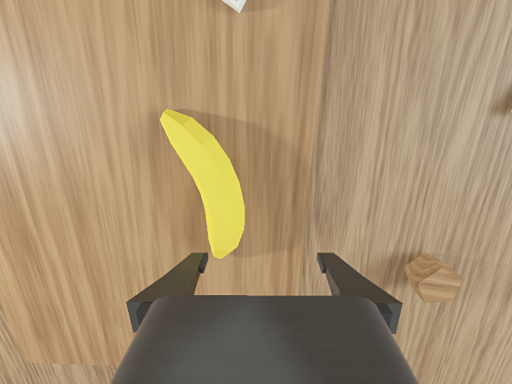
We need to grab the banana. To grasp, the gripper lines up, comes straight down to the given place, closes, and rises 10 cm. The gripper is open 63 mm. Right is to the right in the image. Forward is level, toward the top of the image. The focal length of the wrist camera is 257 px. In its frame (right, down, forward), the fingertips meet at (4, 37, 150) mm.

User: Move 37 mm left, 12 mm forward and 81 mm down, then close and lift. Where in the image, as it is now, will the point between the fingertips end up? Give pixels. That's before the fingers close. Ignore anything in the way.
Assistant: (219, 189)

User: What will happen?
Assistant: It's held firmly, and lifts cleanly.
